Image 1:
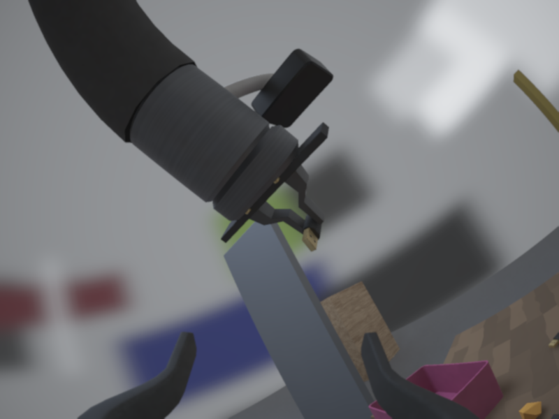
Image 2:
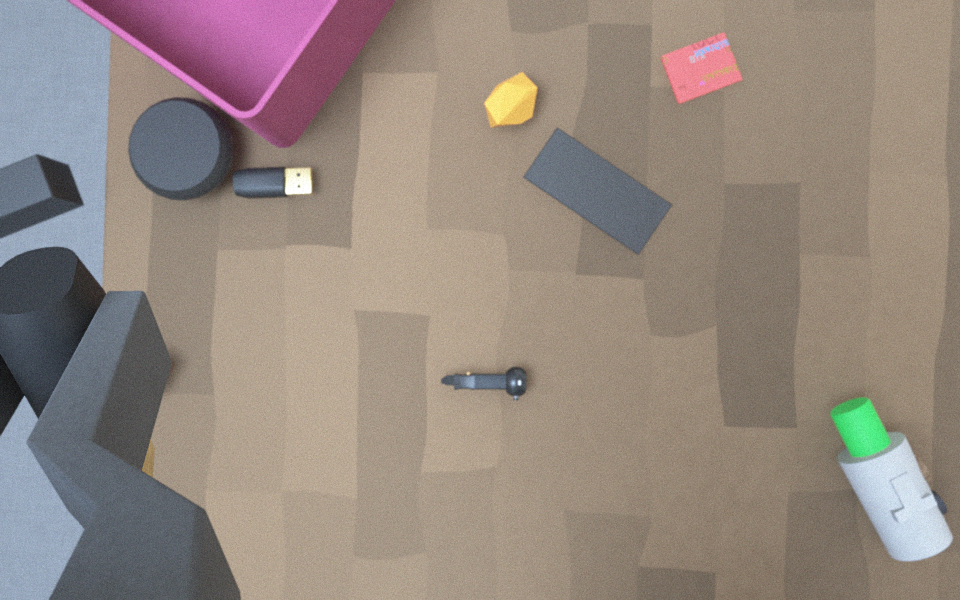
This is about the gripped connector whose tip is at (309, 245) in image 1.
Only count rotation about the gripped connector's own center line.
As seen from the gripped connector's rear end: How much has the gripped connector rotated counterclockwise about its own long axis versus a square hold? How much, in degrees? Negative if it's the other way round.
15
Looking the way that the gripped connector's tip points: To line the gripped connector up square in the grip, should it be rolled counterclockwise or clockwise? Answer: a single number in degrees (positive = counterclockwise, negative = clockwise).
-15
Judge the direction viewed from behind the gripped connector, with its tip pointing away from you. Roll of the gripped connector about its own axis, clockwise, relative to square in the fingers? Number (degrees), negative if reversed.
-15
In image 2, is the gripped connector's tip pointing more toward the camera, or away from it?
away
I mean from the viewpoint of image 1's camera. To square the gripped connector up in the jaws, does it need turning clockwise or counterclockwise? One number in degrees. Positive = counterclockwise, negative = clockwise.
15
